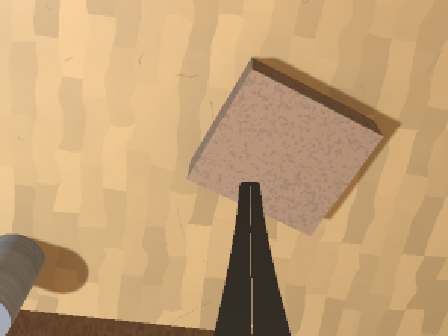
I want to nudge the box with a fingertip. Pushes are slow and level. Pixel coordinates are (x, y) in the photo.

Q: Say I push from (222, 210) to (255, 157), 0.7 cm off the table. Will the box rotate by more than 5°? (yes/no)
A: yes
